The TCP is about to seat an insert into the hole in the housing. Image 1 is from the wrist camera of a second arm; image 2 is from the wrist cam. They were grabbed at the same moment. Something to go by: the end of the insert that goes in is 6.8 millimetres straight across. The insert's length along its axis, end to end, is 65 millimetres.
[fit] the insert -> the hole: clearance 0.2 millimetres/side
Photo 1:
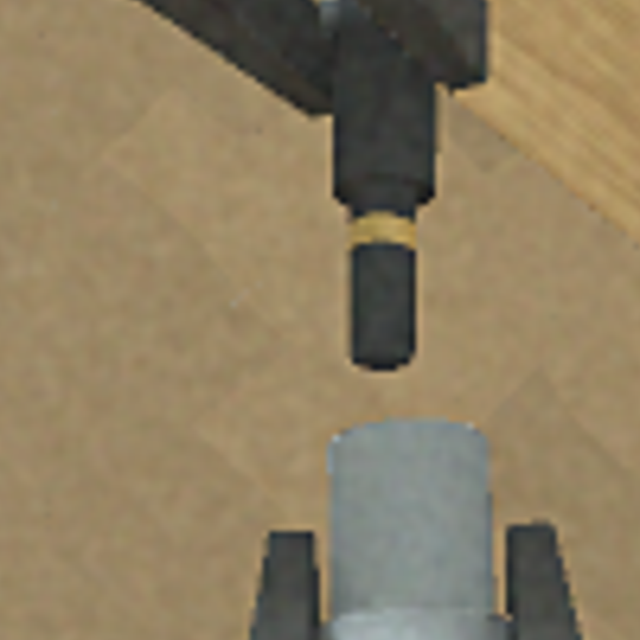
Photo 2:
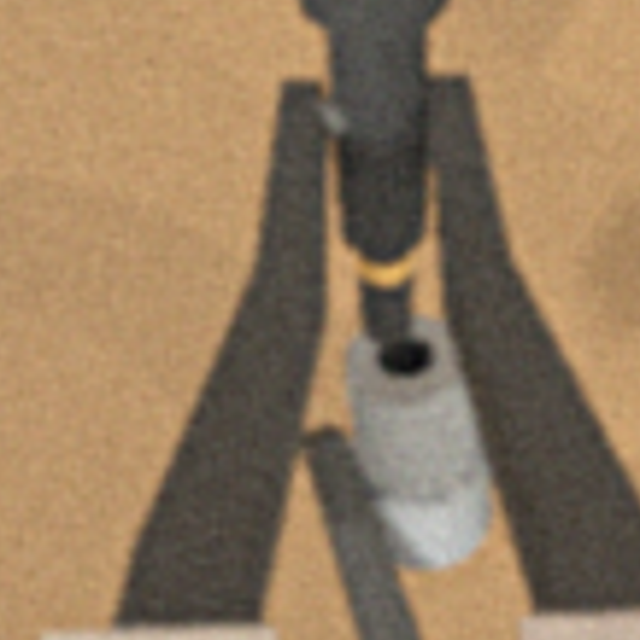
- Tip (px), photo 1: [381, 362]
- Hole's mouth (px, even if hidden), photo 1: [408, 441]
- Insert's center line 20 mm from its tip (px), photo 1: [384, 170]
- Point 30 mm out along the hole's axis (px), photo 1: [399, 159]
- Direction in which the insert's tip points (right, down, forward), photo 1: [-0.01, 0.99, -0.11]
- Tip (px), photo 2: [387, 328]
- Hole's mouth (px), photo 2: [405, 356]
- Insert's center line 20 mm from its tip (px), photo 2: [383, 210]
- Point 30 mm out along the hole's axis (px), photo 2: [384, 179]
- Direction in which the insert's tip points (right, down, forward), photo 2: [0.04, 0.75, 0.66]
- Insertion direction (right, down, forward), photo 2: [0.10, 0.76, 0.64]
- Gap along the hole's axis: 7.8 mm
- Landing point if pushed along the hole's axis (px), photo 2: [393, 370]
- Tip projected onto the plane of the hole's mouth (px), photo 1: [383, 438]

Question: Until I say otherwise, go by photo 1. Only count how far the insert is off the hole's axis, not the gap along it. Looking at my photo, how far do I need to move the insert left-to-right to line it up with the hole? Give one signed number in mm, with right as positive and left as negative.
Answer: +2.5 mm

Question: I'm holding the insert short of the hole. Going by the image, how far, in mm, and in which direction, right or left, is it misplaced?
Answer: 2.5 mm, left

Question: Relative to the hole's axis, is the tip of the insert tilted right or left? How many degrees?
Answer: 2° left

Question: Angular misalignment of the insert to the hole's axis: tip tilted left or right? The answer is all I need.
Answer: Left

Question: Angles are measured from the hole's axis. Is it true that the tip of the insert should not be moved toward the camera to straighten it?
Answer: No

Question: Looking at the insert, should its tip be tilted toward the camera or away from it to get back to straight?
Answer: toward

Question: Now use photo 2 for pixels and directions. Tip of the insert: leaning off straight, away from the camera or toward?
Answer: Away
